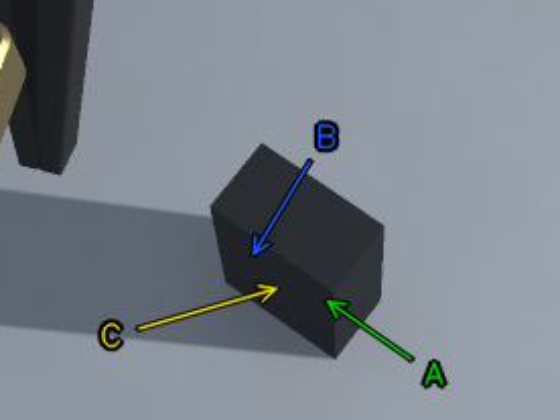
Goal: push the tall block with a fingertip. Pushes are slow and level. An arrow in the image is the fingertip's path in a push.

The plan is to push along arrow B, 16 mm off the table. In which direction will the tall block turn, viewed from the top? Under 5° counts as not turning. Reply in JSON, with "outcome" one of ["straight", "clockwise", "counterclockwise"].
{"outcome": "counterclockwise"}
